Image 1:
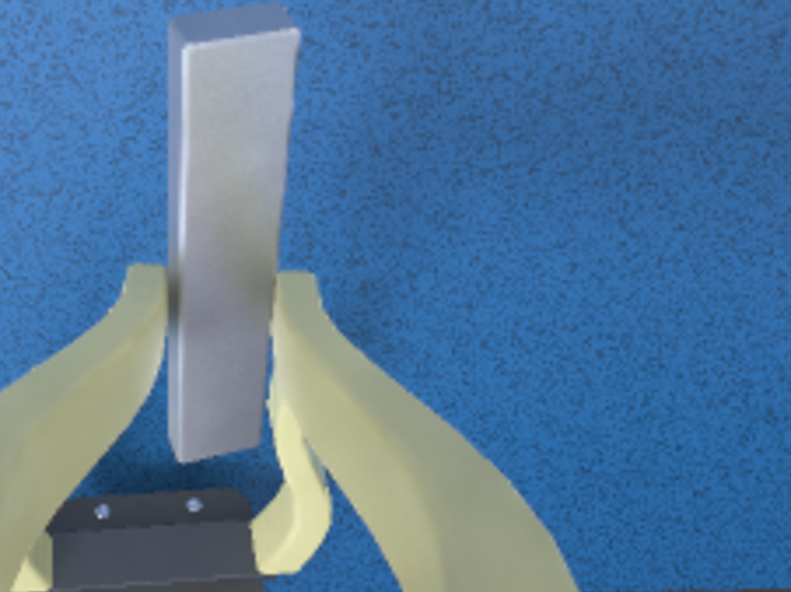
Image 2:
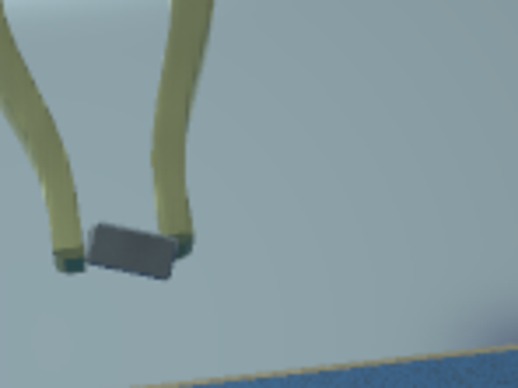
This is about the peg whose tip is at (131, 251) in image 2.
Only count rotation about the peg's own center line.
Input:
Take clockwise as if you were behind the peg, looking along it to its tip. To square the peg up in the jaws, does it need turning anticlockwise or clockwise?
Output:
clockwise
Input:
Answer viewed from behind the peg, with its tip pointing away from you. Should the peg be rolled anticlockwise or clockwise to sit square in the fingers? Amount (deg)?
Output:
20 degrees clockwise
